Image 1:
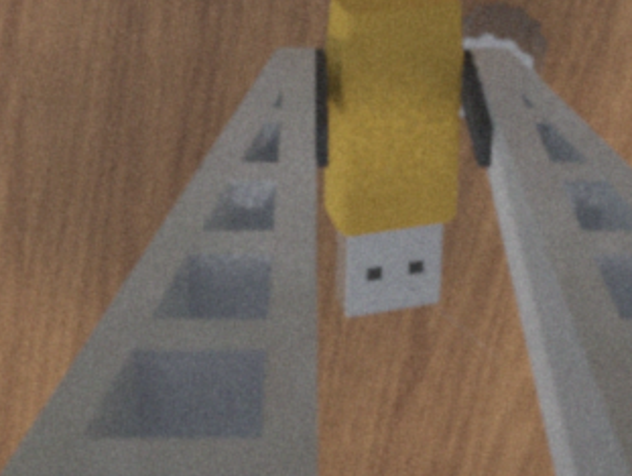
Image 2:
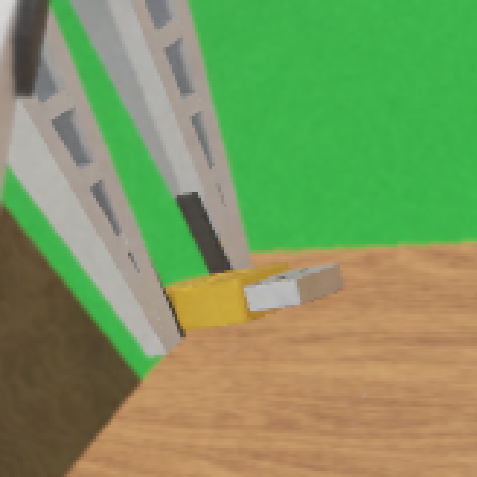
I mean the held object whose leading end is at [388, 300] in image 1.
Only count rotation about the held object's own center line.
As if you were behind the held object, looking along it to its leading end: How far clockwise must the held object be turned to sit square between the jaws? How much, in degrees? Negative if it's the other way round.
15
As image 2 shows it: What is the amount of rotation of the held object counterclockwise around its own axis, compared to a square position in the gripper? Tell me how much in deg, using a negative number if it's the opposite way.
-15
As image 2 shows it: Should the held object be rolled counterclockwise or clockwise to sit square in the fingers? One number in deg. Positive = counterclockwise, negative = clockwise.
15
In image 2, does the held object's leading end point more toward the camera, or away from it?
Toward
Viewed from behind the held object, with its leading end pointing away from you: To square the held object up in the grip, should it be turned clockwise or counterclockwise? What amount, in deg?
Clockwise, 15°
